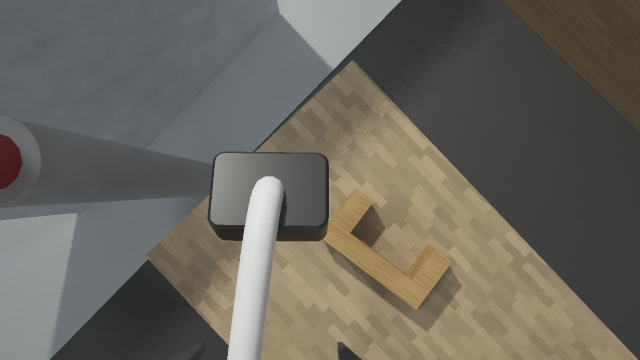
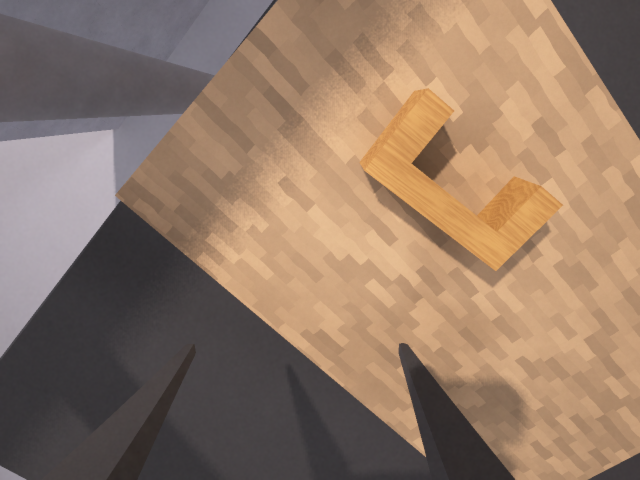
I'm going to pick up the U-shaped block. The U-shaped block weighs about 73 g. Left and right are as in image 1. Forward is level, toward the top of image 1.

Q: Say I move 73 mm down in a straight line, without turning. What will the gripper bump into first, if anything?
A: Nothing
